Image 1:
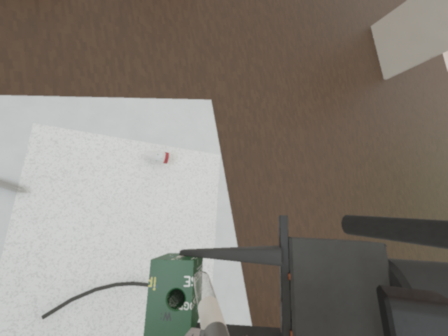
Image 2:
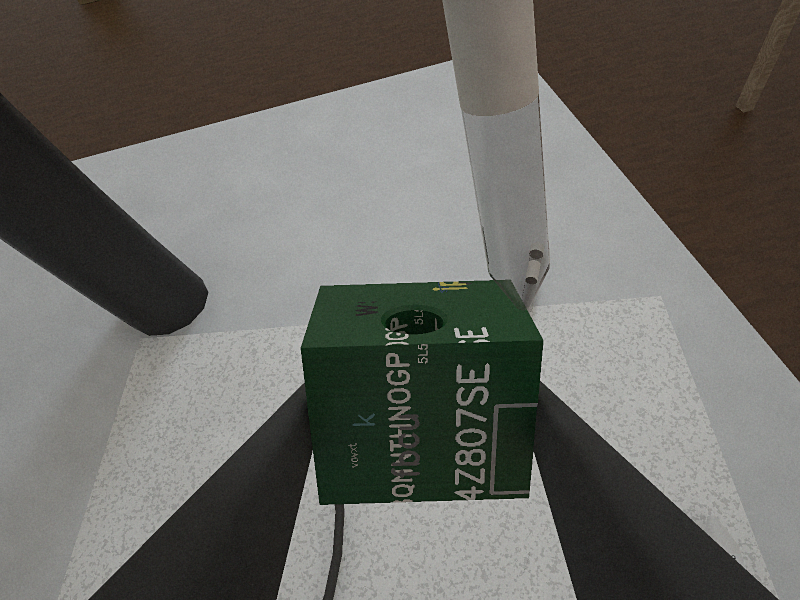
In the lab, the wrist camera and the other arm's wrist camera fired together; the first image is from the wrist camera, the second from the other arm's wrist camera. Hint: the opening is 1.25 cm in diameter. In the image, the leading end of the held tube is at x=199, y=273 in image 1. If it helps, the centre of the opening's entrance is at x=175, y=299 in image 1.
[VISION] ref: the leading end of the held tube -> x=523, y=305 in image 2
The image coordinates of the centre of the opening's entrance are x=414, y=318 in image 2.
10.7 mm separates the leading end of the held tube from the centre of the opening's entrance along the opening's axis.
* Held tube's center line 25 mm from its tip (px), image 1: x=205, y=293
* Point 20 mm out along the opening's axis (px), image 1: x=166, y=310
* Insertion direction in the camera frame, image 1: [0.07, 0.27, 0.96]
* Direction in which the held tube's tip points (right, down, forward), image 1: [-0.22, 0.05, 0.97]
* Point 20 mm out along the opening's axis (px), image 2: x=412, y=227
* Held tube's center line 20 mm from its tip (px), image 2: x=511, y=209
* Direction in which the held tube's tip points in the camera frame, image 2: [0.23, 0.73, 0.64]
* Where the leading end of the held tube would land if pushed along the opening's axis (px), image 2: x=519, y=358
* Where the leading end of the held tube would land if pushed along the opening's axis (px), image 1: x=202, y=270

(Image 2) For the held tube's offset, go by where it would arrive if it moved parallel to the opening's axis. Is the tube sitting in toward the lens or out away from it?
in

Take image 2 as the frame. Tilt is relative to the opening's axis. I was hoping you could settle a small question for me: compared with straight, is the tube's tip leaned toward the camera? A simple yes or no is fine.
No
